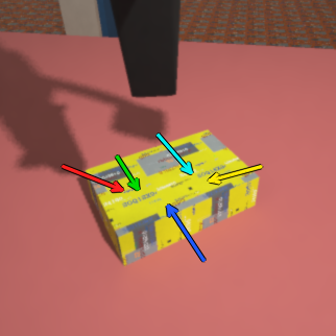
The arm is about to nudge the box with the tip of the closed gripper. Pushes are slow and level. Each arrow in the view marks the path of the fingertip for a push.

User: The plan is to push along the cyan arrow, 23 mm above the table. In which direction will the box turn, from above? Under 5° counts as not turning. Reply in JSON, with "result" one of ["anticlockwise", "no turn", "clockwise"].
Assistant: {"result": "clockwise"}
